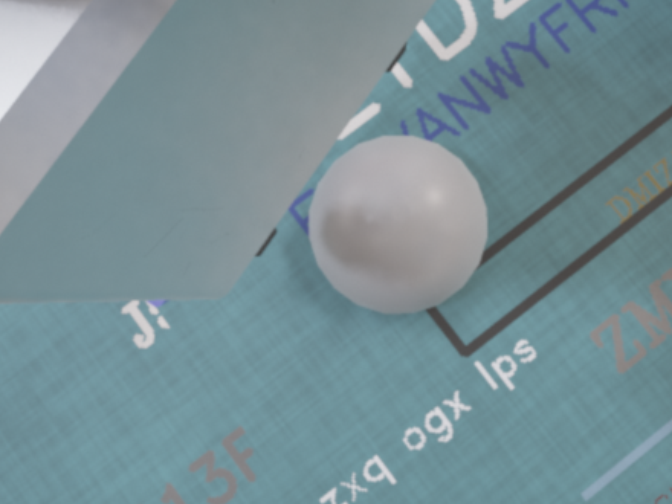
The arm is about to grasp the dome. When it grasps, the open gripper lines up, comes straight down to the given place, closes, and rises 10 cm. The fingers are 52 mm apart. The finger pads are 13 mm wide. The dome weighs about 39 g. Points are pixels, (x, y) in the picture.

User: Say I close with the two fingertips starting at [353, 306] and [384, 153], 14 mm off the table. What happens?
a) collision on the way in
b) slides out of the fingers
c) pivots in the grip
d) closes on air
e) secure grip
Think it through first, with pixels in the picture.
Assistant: Way in: a finger hits the dome at [406, 148].
Answer: a
